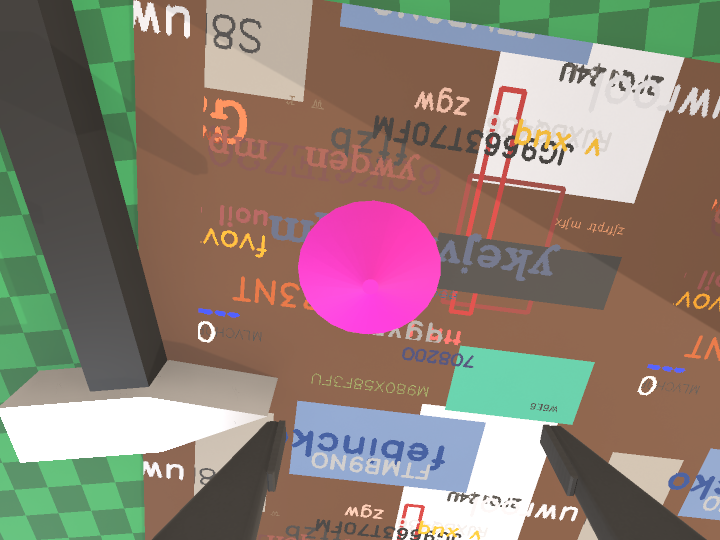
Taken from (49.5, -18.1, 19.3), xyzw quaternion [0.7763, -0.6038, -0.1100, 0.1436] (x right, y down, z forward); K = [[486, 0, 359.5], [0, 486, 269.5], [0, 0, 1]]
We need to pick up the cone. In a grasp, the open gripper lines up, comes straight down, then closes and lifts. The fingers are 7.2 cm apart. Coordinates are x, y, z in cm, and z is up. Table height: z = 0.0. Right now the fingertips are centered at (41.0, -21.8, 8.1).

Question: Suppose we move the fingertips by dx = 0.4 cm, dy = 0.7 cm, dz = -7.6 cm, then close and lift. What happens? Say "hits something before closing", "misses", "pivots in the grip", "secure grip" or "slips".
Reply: slips

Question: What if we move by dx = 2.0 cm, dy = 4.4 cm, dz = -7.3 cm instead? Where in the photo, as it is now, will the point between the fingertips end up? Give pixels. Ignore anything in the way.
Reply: (304, 248)

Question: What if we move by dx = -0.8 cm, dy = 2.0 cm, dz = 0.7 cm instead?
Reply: (338, 456)

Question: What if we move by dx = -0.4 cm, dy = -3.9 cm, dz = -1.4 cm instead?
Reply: (520, 435)

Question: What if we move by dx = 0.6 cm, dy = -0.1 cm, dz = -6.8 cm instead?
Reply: (402, 309)

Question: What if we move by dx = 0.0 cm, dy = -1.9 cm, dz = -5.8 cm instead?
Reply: (445, 343)
